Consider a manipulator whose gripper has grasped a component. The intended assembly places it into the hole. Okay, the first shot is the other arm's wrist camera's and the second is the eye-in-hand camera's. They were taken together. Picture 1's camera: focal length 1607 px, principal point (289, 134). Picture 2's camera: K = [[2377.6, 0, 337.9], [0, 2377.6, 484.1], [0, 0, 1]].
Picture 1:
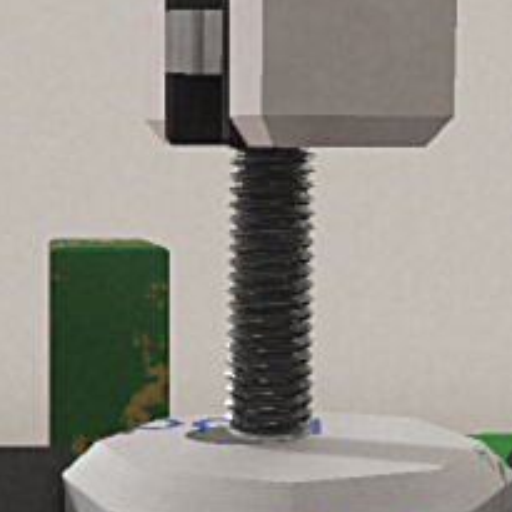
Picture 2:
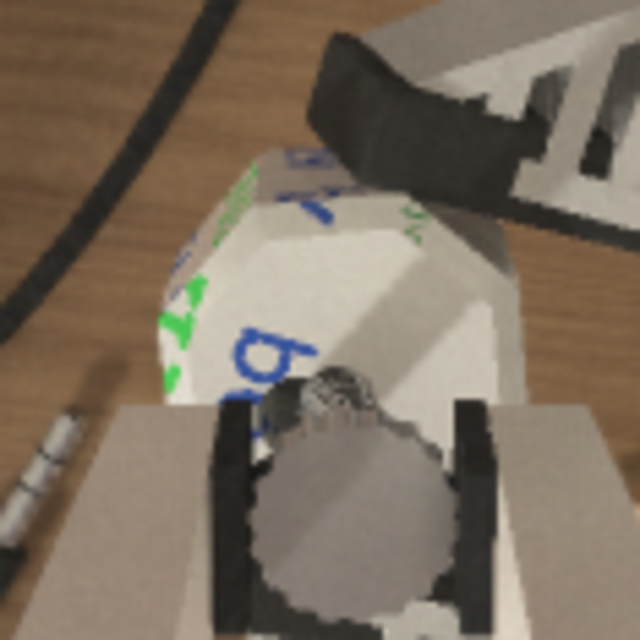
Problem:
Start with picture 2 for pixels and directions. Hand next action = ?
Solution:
Tilt the component's tail end 3° left, pivoting on its tip. Shift the component 2.7 mm left and 1.8 mm away from the camera. Then slide it straight in.
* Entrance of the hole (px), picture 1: (235, 434)
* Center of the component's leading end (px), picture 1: (269, 432)
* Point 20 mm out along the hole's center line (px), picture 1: (235, 143)
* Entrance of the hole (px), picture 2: (300, 418)
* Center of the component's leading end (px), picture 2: (336, 401)
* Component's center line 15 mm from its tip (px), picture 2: (345, 462)
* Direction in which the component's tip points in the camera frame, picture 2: [-0.04, -0.33, 0.94]
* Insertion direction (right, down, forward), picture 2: [0.01, -0.32, 0.95]
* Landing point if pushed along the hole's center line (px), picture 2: (336, 399)
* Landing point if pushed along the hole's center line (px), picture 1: (269, 440)
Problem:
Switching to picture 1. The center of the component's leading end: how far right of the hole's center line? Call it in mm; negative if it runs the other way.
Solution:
2.3
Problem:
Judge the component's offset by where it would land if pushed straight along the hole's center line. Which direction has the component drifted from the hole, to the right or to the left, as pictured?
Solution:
It has drifted to the right.
